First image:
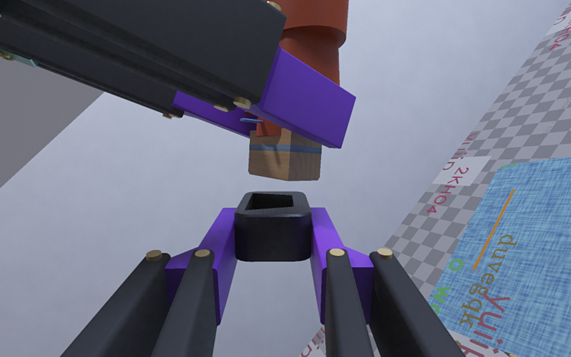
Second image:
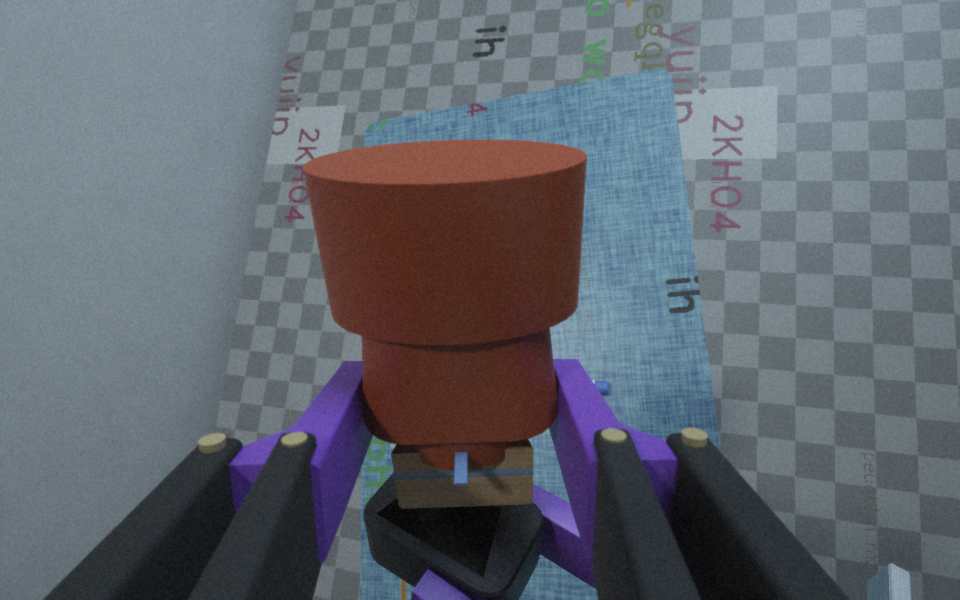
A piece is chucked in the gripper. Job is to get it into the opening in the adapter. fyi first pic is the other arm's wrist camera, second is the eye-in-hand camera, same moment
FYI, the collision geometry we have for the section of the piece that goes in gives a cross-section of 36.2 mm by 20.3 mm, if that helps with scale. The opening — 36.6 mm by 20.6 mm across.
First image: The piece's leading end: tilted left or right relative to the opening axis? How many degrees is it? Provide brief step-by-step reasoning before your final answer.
Leading end at (285, 177)
50 mm back along its center line: (292, 66)
If it were straight, that would be at (285, 63)
The difference has a component of 7.5 px right
At about 2.27 px/mm, that's 7.5 / 2.27 = 3.3 mm
Its rear end leans asin(3.3 / 50) = 4° that way, so its leading end points left
Answer: Left, 4°
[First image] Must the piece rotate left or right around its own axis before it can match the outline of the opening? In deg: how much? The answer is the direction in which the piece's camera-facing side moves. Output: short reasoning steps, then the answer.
Across its leading end, its midline runs from (266, 177) to (302, 178)
Matched to the opening, that would run from (264, 176) to (306, 179)
So it's rolled about 32° right
Answer: Left, 32°
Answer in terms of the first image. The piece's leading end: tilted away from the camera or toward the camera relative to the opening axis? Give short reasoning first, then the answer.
If it were straight, the piece would be seen about 81° from end-on
It's seen about 86° from end-on
Its rear end leans 86 - 81 = 5° away from the camera, so its leading end points toward the camera
Answer: Toward
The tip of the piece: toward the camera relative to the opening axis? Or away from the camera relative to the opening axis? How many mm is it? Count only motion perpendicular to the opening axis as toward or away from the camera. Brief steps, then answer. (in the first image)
The first image: leading end at (285, 177), opening at (271, 200)
The second image: leading end at (466, 478), opening at (447, 515)
Let g be the gap along the axis, d the offset away from the first image's camera, and s the offset to the right in the first image
s ≈ 6.6 mm
In the first image it looks 10.2 mm out along the axis: 0.98 g + 0.22 d = 10.2
In the second image it looks 6.0 mm across the axis (right is positive): -0.81 d + 0.58 s = 6.0
Solving: g = 11.0 mm, d = -2.7 mm
Answer: Toward, 2.7 mm
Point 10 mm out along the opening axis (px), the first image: (270, 179)
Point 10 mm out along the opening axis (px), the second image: (446, 494)
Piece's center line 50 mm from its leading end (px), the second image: (456, 333)
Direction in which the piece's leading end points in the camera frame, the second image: [0.03, 0.88, 0.48]
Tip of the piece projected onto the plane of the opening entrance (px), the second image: (466, 502)
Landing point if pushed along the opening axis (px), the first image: (285, 201)
